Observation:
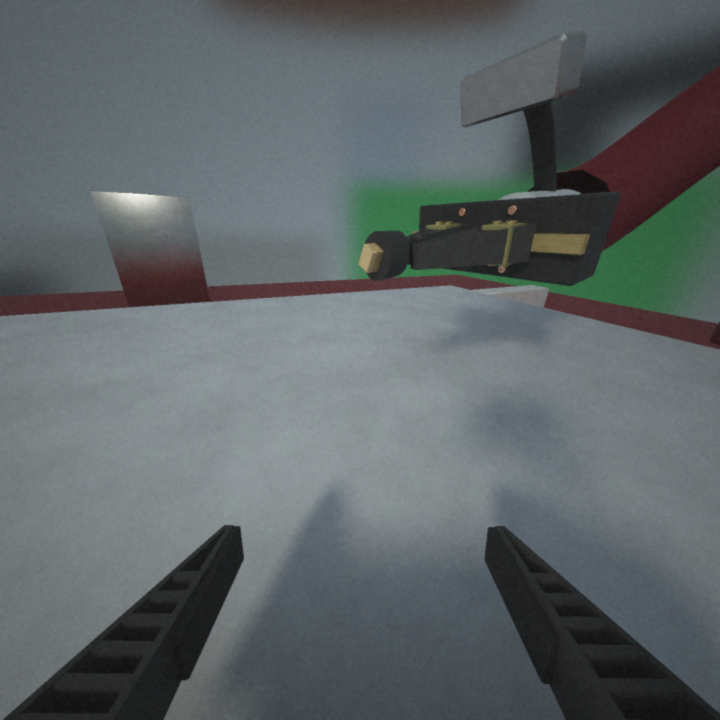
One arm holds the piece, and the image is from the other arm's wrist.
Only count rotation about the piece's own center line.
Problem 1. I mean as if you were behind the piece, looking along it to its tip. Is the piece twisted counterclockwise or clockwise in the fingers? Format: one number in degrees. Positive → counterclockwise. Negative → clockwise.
28

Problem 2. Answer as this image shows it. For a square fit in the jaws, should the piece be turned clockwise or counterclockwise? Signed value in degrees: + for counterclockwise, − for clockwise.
28

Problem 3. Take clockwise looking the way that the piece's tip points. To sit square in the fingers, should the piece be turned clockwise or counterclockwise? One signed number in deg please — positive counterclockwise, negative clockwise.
-28

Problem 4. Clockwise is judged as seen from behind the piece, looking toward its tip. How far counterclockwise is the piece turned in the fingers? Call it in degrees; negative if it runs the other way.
28
